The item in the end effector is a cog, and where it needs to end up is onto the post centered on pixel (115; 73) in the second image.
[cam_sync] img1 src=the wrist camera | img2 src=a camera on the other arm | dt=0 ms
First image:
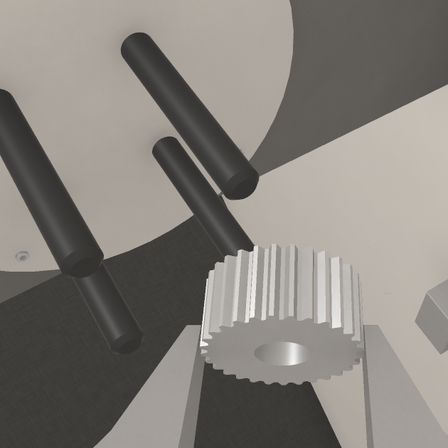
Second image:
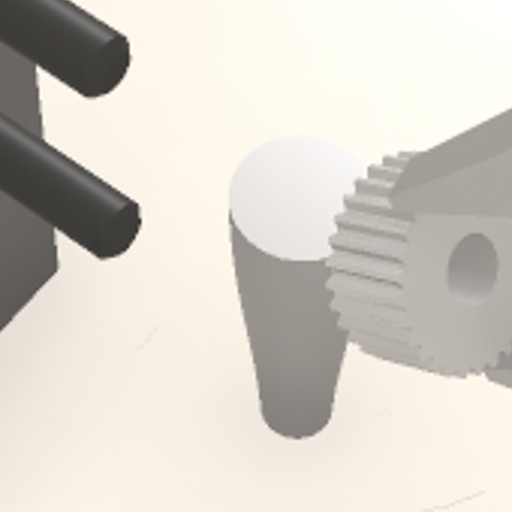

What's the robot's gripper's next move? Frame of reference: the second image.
Tilt the cog's rear end 15 degrees down in the image and 30 degrees away from the camera, pivoting on its leading end. Shift the cog 32.9 mm toward the camera. Then push it straight on.
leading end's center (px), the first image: (284, 287)
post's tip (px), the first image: (85, 267)
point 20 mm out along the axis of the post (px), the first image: (124, 338)
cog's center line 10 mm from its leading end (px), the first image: (282, 336)
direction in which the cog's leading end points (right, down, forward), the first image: [0.00, -0.85, 0.53]
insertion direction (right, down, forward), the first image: [-0.55, -0.71, 0.44]
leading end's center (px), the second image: (400, 254)
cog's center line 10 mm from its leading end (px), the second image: (454, 266)
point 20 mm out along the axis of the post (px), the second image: (237, 152)
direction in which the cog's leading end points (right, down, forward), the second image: [-0.65, -0.03, 0.76]
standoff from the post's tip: 35.7 mm
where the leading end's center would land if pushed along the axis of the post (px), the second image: (193, 121)
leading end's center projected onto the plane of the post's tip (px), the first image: (193, 163)
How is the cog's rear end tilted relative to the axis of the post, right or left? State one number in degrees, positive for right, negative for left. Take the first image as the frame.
-33
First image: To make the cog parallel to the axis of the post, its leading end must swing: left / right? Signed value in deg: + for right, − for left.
-33
